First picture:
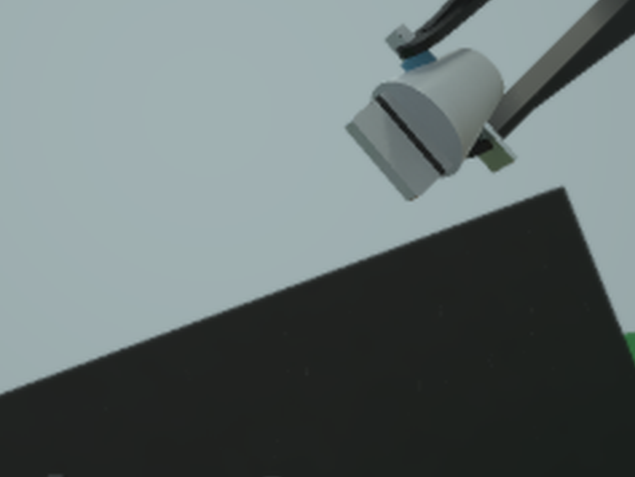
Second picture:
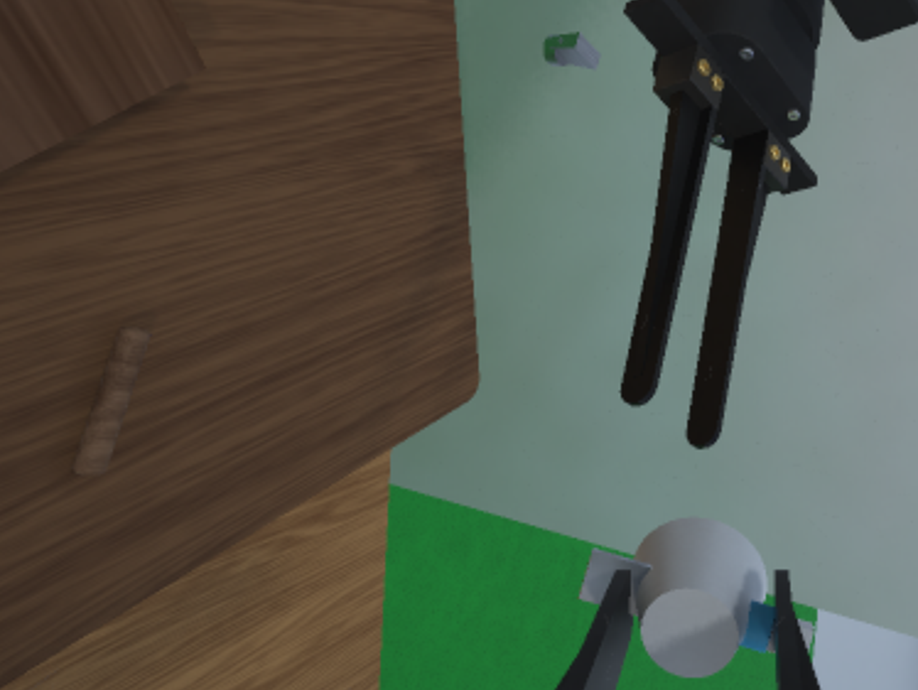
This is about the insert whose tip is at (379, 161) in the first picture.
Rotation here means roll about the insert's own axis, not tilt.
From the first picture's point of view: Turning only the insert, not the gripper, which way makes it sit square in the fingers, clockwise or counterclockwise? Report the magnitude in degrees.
Clockwise, 16°

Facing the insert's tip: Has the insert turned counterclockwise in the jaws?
Yes

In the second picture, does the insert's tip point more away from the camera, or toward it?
Away
